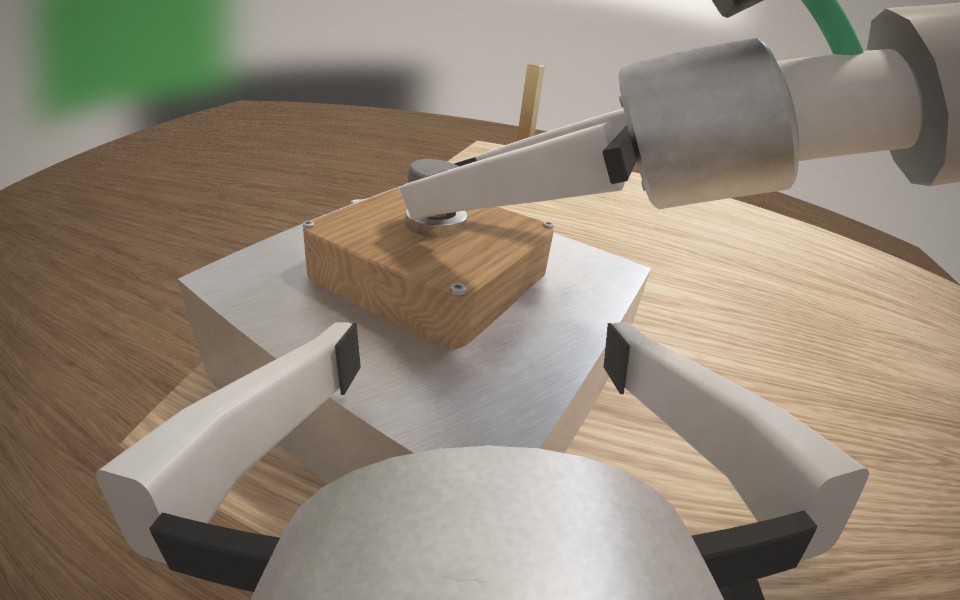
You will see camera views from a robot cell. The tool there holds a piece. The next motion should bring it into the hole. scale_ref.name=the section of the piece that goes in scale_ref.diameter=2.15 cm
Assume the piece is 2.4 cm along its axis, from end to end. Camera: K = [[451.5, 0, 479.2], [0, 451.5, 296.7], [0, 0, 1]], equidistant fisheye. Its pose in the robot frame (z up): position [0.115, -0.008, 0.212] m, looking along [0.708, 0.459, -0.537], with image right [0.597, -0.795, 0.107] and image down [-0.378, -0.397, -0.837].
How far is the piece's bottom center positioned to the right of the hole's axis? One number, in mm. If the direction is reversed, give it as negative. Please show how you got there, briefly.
Bottom at (431, 210), hole at (436, 212)
Gap along the axis ≈ 3.1 mm
Pushed straight in, it lands at (430, 215)
Its miss has a component of 5.5 px left
Scale that way ≈ 1.83 px/mm
Offset = 5.5 / 1.83 = 3.0 mm
Final answer: -3.0
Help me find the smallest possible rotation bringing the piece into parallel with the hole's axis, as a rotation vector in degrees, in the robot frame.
[-6, -1, 0]
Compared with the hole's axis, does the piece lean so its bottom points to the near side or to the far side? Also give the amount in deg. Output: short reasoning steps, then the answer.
Bottom at (431, 210)
20 mm back along its center line: (436, 175)
If it were straight, that would be at (433, 174)
The difference has a component of 0.6 px to the near side
At about 0.58 px/mm, that's 0.6 / 0.58 = 1.0 mm
Its top leans asin(1.0 / 20) = 3° that way, so its bottom points to the far side
Final answer: 3 degrees to the far side
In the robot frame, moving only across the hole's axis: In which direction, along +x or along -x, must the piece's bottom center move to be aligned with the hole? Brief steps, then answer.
Move right ≈ 3.0 mm, along [0.65, -0.76, 0.00]
Move to the far side ≈ 5.2 mm, along [0.76, 0.65, 0.00]
x: 3.0 × 0.65 + 5.2 × 0.76 = 5.9 mm
Final answer: +x
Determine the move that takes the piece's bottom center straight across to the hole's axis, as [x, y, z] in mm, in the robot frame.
[5.9, 1.1, 0.0]
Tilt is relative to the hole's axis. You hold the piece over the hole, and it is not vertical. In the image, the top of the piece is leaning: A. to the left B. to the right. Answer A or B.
B
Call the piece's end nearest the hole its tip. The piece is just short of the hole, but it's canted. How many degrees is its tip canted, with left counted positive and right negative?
+5°
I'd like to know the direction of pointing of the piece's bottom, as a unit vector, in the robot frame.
[-0.02, 0.10, -0.99]
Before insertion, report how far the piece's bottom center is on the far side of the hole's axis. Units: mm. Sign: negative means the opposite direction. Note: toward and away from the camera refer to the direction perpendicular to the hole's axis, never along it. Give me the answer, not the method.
-5.2
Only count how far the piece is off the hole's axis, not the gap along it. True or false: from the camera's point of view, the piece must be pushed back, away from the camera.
True
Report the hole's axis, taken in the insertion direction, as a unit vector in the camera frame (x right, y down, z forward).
[-0.11, 0.84, 0.54]
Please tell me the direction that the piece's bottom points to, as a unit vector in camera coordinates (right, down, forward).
[-0.20, 0.80, 0.56]
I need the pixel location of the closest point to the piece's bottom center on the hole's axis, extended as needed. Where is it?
(436, 206)
